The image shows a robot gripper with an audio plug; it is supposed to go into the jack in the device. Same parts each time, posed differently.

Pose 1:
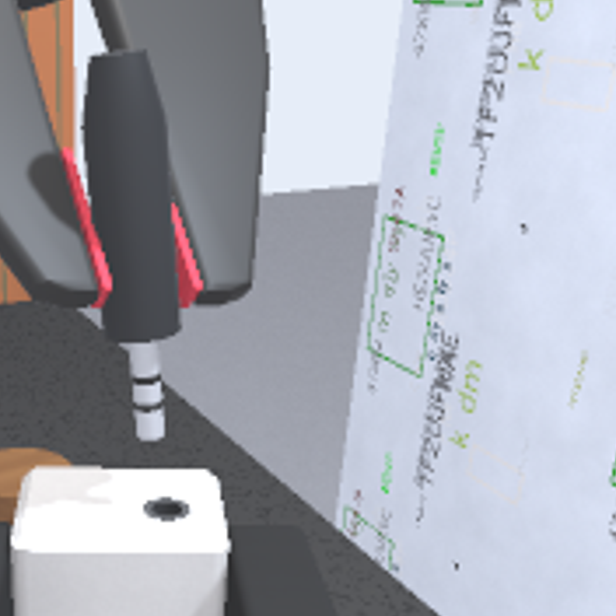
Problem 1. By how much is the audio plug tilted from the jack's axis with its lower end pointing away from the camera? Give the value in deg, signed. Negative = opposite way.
-1

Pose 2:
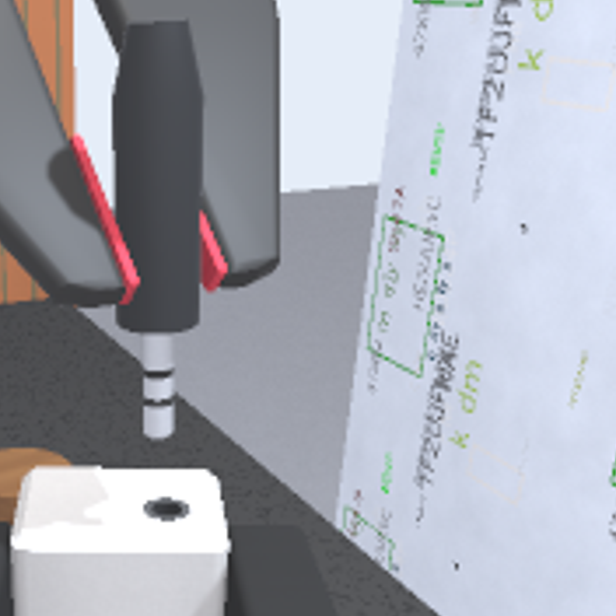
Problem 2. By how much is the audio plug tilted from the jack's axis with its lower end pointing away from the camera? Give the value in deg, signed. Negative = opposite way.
-1

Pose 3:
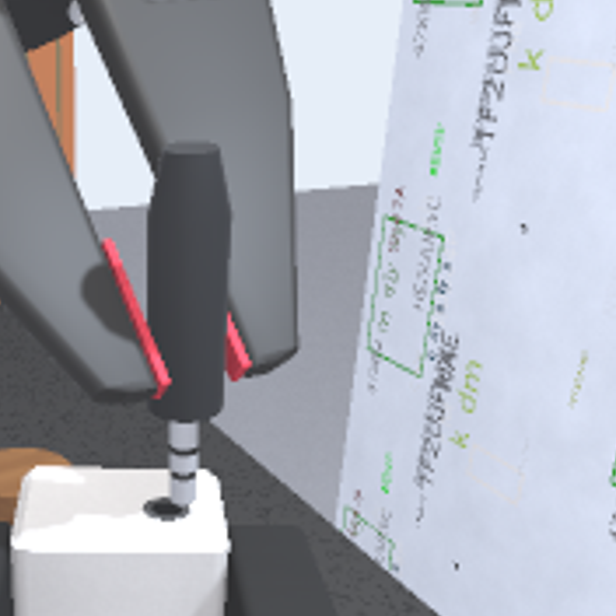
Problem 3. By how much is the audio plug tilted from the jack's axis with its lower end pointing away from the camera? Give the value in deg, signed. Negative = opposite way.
+4

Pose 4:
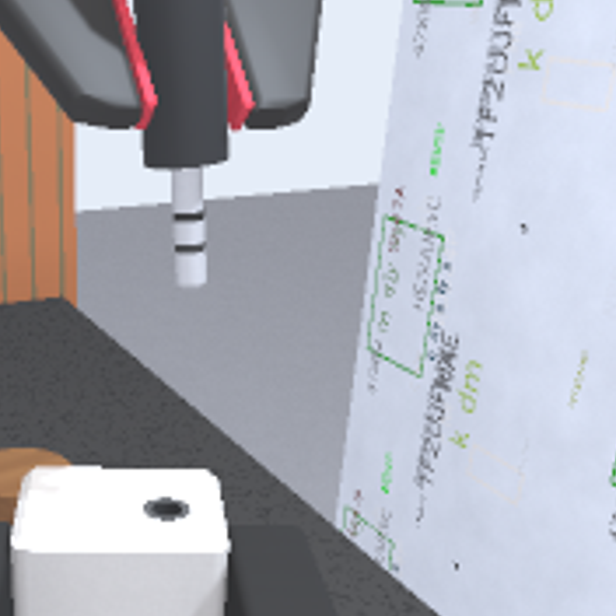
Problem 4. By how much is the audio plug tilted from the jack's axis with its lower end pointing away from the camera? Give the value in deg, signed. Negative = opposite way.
-1

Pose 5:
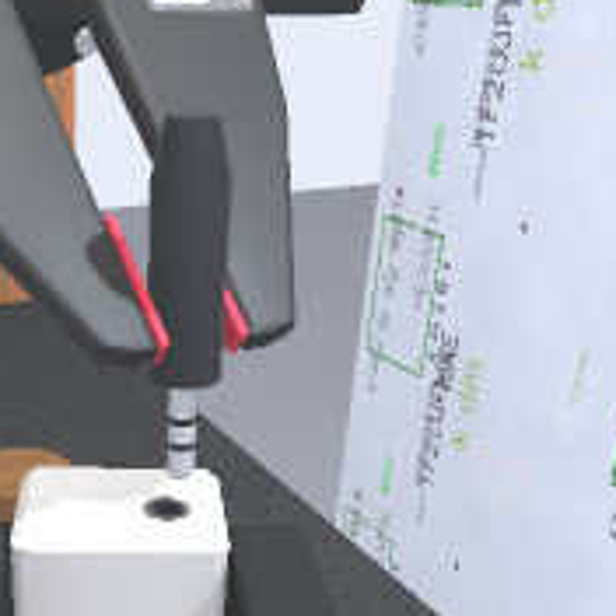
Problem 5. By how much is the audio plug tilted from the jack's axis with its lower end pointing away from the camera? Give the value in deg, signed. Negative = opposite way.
0

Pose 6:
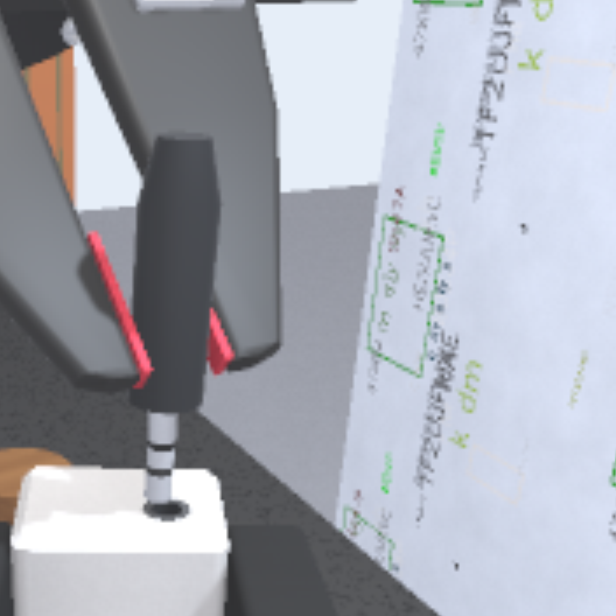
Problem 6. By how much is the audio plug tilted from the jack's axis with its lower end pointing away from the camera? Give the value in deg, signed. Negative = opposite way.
-1

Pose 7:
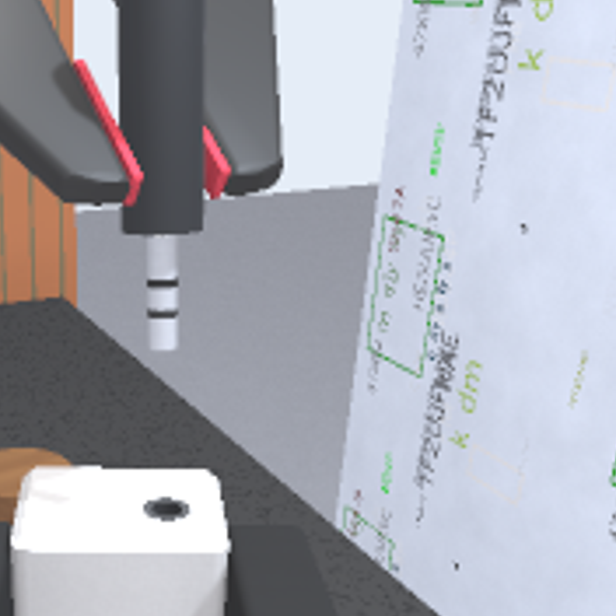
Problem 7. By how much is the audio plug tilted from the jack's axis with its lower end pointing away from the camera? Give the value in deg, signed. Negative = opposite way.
-7

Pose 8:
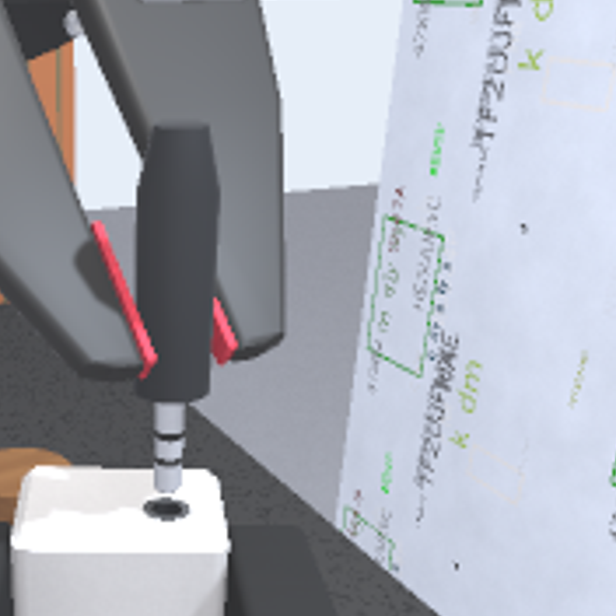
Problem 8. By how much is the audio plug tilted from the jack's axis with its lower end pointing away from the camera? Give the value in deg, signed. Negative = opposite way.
0
